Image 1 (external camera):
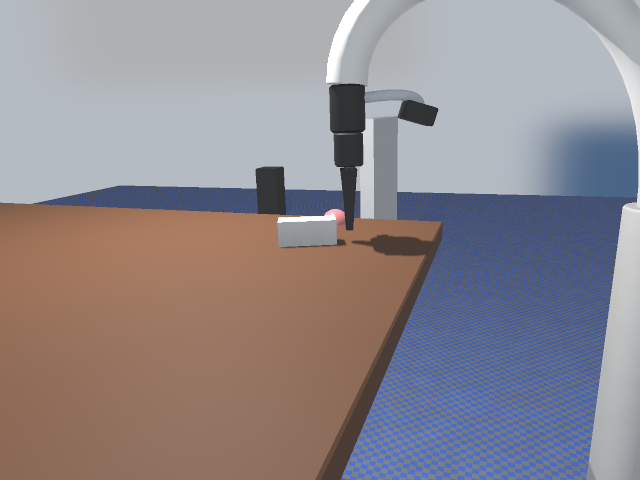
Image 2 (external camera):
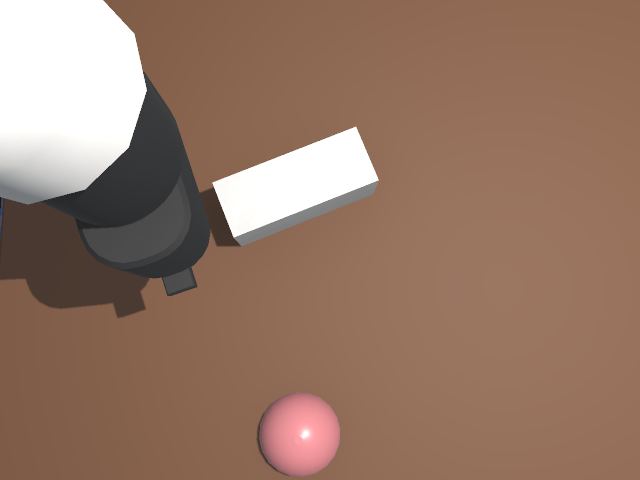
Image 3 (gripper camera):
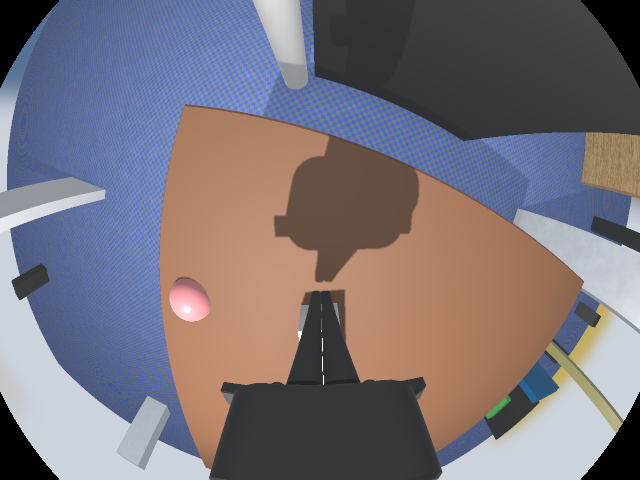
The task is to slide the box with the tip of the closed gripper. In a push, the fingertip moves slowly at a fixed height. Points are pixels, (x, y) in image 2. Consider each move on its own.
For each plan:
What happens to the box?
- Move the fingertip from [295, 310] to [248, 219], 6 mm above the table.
It slides, and turns clockwise by about 25° (seen from above).
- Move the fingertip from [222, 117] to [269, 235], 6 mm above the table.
It slides, and turns counterclockwise by about 45° (seen from above).
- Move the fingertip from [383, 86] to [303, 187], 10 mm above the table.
It slides, and turns clockwise by about 25° (seen from above).
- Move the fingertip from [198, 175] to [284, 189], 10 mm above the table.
It slides, and turns counterclockwise by about 25° (seen from above).
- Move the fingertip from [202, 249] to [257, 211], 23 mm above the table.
It slides along with almost no turn.
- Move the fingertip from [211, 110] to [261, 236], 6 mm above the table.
It slides, and turns counterclockwise by about 45° (seen from above).
